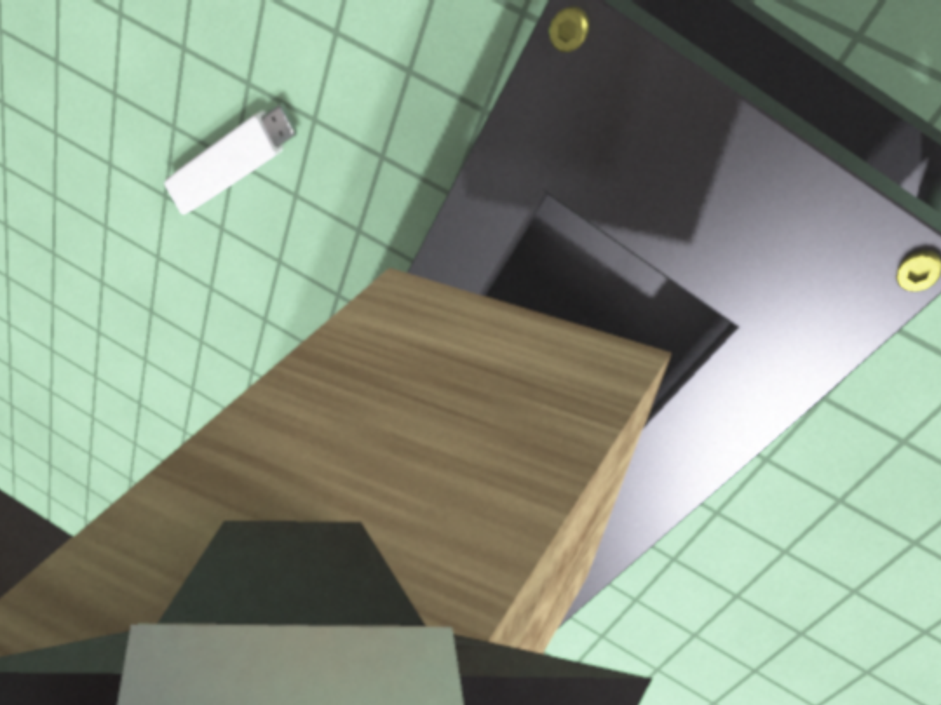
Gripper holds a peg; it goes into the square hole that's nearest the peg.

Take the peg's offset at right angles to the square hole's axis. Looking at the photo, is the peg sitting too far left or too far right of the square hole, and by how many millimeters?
Too far right, 1.5 mm
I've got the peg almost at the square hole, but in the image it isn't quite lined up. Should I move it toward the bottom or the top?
bottom
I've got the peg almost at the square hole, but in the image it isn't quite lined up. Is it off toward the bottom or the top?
top
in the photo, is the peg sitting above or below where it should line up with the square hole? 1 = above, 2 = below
1
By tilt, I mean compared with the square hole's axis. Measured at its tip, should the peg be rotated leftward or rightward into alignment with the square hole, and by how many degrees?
Leftward, 2°
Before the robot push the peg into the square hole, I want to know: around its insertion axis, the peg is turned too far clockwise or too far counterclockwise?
Too far counterclockwise
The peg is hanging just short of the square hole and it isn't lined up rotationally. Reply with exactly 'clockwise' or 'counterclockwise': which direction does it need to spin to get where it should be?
clockwise
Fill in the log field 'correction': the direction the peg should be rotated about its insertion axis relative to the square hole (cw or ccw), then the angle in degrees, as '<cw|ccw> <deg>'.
cw 20
